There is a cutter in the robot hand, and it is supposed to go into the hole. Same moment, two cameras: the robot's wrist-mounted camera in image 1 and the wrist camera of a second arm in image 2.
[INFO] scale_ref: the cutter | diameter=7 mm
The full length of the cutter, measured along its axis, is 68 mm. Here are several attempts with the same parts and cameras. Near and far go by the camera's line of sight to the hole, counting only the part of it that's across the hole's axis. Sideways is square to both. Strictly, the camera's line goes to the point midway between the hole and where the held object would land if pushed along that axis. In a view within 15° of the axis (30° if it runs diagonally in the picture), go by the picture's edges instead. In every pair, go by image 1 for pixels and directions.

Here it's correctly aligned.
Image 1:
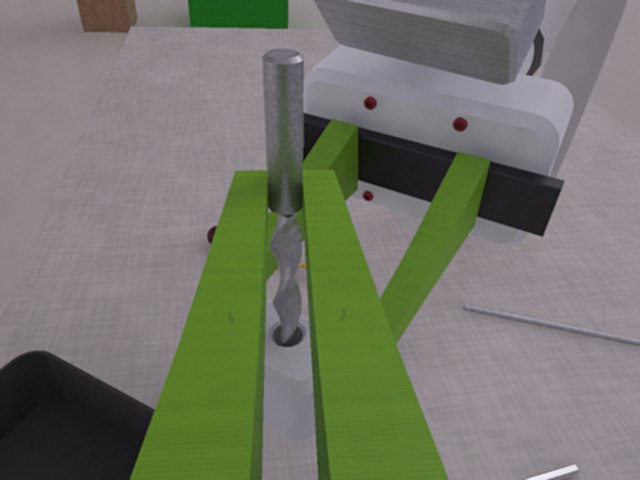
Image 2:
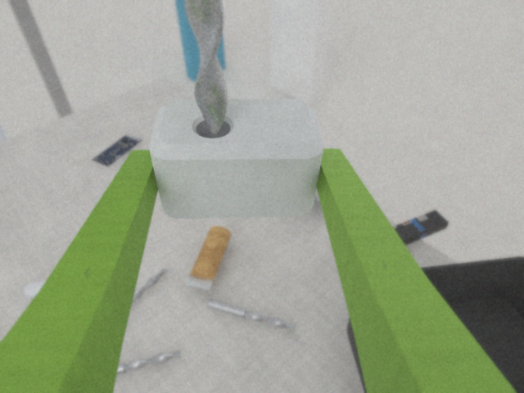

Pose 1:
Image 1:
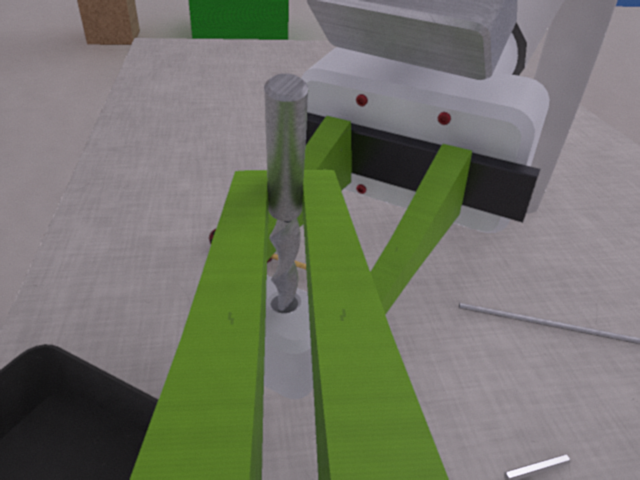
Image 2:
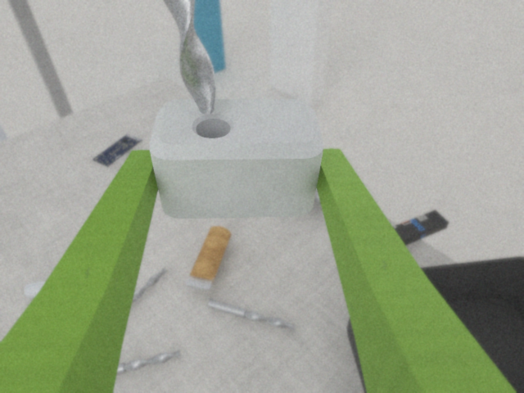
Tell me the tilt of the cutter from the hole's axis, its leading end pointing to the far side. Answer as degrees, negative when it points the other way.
17
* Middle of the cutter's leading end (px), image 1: [284, 299]
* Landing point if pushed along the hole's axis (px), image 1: [284, 307]

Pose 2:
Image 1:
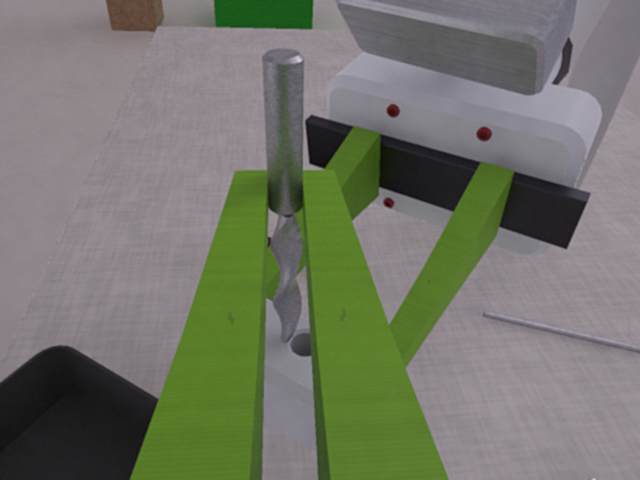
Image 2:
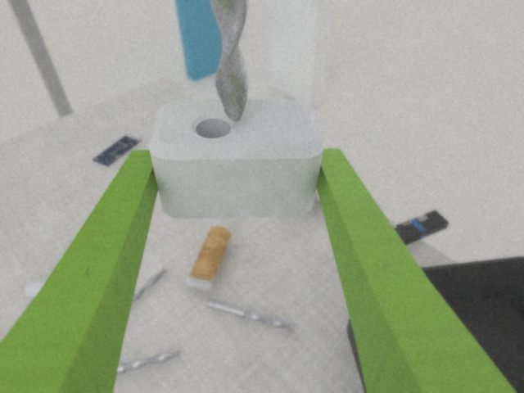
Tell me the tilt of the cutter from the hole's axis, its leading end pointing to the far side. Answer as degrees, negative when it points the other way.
0
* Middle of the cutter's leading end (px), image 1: [287, 332]
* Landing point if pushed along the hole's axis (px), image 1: [287, 338]

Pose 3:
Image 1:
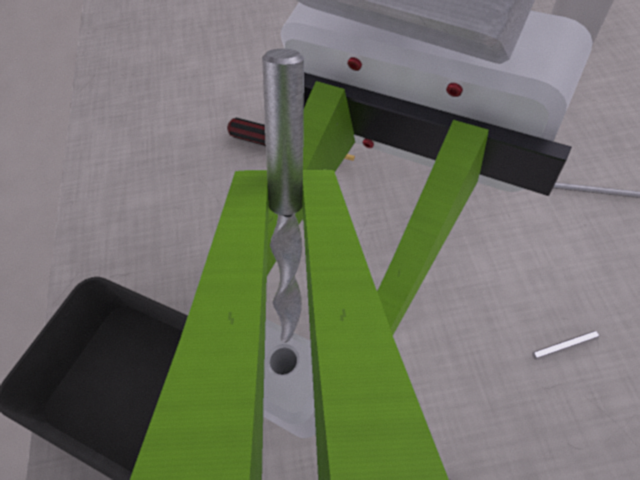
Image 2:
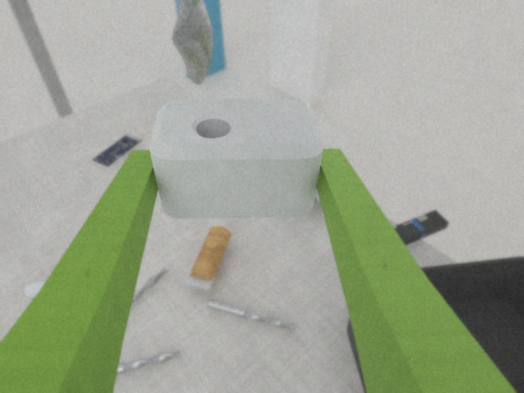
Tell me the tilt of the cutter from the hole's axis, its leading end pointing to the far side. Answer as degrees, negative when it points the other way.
-15
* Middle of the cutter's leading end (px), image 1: [287, 332]
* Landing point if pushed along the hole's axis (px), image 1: [296, 352]
